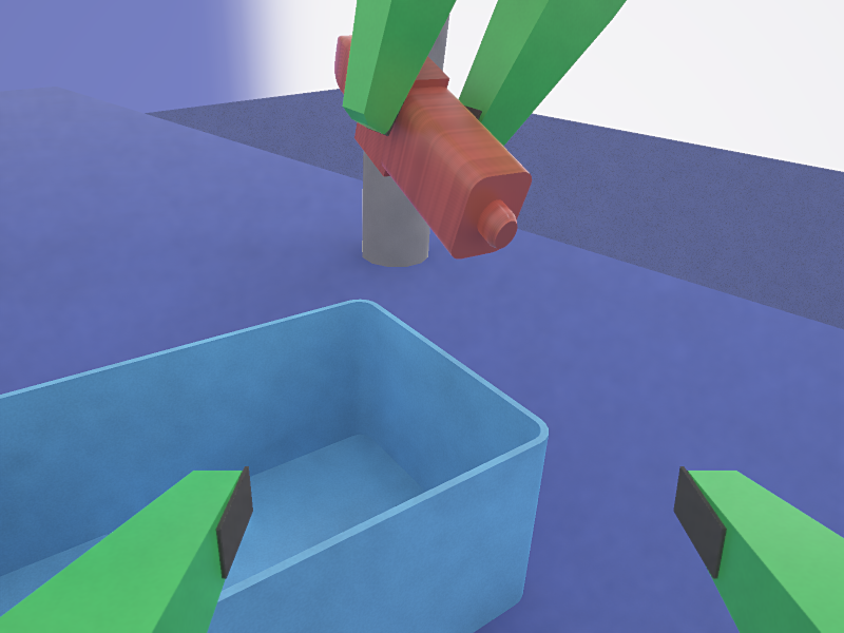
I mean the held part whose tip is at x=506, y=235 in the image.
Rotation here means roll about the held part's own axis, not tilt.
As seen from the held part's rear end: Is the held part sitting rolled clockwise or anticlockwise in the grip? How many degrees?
29 degrees clockwise
